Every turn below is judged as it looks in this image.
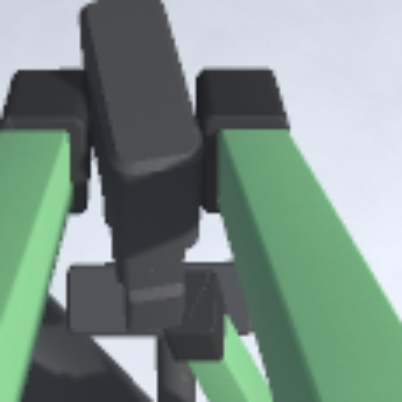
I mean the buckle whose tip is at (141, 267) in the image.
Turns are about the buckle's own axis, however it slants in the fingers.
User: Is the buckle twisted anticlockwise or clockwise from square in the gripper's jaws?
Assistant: Anticlockwise

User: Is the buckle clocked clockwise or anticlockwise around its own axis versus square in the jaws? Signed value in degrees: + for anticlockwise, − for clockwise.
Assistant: +10
